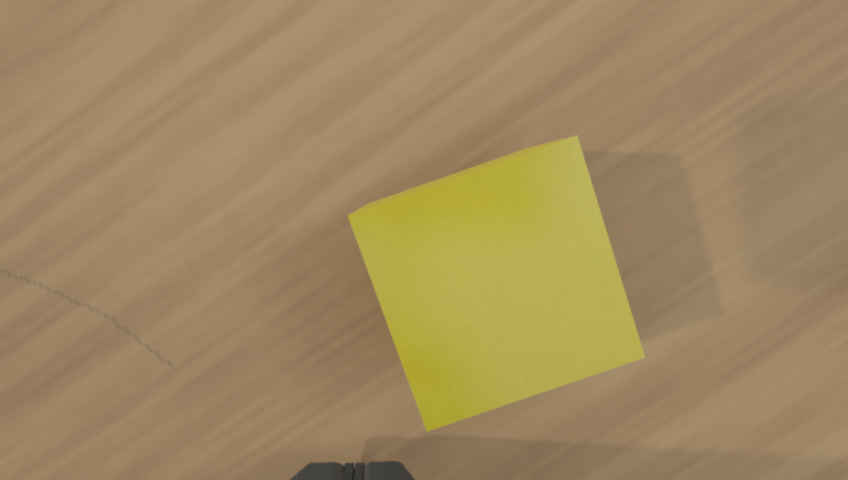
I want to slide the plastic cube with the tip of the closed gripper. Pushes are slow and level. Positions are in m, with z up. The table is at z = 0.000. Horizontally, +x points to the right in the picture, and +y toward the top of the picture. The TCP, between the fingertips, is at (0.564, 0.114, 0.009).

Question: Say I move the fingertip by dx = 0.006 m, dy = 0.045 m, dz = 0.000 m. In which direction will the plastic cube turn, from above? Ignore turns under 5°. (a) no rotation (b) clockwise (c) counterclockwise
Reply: b
